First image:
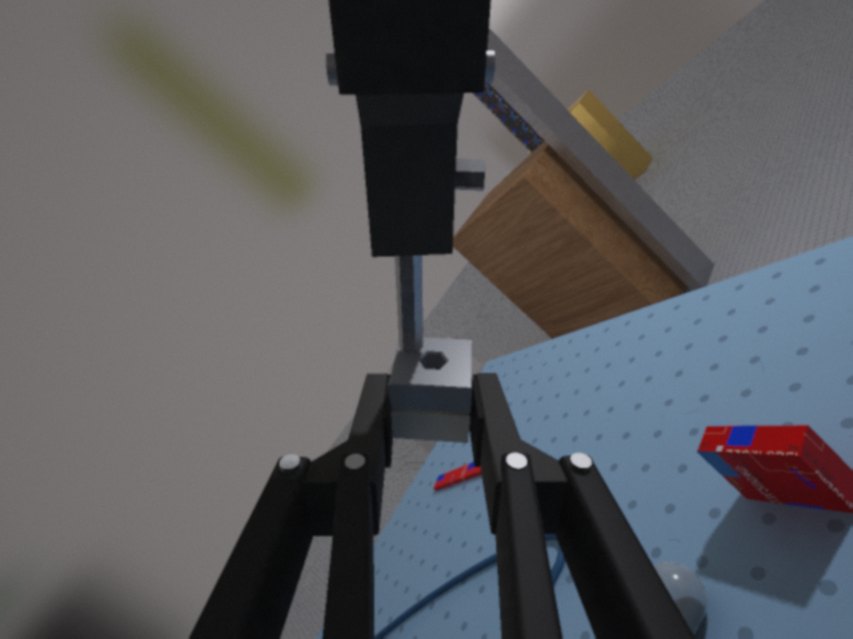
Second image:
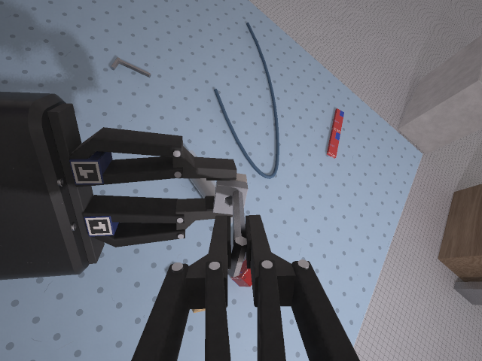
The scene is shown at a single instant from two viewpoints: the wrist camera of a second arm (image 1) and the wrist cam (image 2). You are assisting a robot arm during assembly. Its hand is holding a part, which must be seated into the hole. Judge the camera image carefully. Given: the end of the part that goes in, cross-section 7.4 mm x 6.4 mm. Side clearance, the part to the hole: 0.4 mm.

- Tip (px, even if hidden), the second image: (237, 194)
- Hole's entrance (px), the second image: (229, 201)
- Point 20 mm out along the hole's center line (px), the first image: (433, 303)
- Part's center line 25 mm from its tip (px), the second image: (238, 215)
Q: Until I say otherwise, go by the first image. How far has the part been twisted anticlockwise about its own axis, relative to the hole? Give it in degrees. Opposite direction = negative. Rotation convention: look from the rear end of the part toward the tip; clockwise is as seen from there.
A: -2.2
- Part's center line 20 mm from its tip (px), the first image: (409, 291)
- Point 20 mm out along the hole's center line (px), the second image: (230, 217)
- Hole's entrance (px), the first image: (433, 360)
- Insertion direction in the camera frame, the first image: [0.00, 0.81, 0.58]
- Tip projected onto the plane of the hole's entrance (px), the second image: (237, 193)
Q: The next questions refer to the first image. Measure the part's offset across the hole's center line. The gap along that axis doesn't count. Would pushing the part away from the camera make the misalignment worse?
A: Yes
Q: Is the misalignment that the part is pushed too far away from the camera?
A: Yes
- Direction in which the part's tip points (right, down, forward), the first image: [0.00, 0.81, 0.58]
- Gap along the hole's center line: 1 mm
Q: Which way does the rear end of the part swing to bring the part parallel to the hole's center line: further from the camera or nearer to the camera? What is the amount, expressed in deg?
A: 0.0°
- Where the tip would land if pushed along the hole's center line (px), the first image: (411, 349)
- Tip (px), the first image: (411, 347)
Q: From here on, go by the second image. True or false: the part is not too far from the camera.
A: True
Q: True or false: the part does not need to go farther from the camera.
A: False
